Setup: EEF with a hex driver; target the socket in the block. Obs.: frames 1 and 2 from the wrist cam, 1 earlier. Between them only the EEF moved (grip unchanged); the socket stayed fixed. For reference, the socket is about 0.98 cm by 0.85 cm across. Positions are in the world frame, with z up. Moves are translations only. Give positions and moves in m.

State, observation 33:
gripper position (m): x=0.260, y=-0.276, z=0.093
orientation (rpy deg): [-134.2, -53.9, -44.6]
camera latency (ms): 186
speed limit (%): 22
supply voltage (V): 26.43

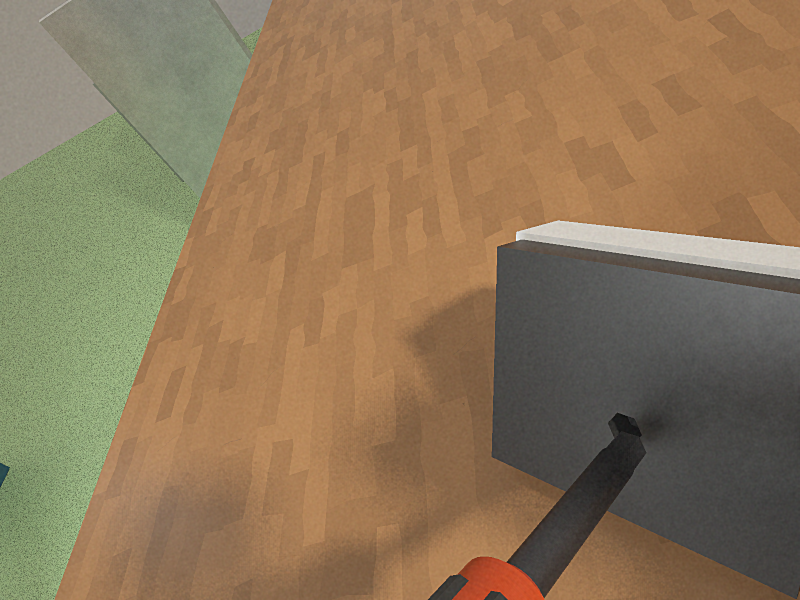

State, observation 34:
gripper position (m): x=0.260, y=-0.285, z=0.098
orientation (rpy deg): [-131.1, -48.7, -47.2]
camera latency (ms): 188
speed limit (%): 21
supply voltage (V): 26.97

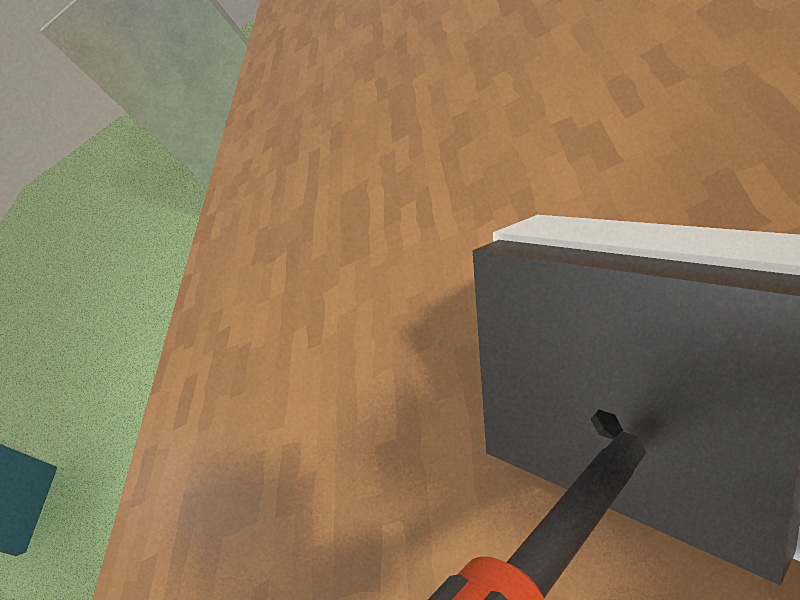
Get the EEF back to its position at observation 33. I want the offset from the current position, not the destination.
x=0.000, y=0.009, z=-0.005

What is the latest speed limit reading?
21%

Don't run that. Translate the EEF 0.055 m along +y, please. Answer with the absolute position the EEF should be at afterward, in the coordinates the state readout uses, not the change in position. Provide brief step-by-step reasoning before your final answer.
Now at x=0.260, y=-0.285, z=0.098
Move by x=0.000, y=0.055, z=0.000
x: 0.260 + 0.000 = 0.260
y: -0.285 + 0.055 = -0.230
z: 0.098 + 0.000 = 0.098
So: x=0.260, y=-0.230, z=0.098
